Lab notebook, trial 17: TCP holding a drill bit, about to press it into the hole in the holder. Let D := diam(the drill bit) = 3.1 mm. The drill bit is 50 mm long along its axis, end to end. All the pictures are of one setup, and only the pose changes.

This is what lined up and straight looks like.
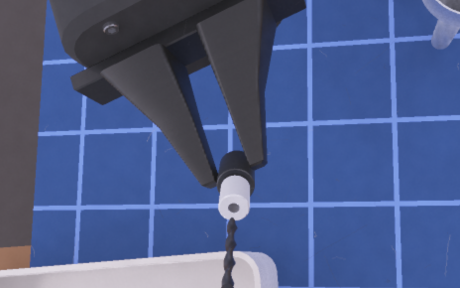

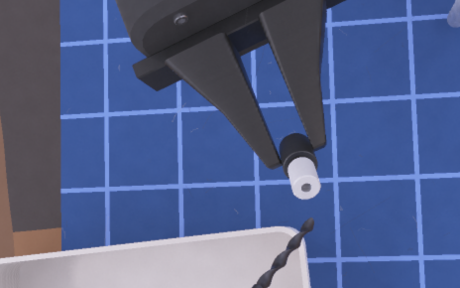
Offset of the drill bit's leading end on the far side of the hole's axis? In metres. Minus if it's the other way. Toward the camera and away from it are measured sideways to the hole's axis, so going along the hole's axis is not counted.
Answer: -0.0056
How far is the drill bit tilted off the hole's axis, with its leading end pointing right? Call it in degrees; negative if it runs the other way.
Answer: +34.1
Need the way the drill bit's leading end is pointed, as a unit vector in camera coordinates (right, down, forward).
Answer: [0.51, -0.52, 0.69]
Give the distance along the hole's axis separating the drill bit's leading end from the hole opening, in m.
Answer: 0.0247

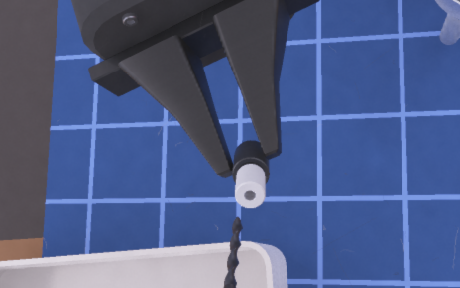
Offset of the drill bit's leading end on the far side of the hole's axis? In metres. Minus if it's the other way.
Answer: +0.0020
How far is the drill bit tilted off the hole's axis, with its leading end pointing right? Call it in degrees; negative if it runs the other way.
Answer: +1.8
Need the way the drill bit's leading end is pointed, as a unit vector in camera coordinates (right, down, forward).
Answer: [0.02, -0.52, 0.85]
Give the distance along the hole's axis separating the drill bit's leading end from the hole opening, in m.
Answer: 0.0116

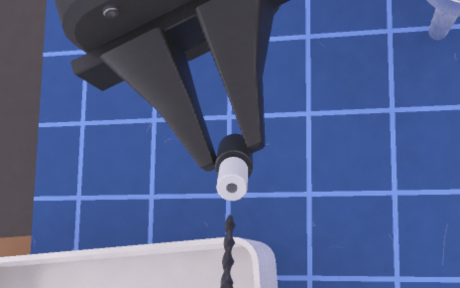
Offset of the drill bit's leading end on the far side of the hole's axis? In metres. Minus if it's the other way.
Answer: +0.0032
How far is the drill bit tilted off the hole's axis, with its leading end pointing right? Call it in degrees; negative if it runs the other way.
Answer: -0.9
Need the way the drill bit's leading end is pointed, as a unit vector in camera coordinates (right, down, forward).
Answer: [-0.03, -0.54, 0.84]
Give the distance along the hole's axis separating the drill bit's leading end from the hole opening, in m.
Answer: 0.0118
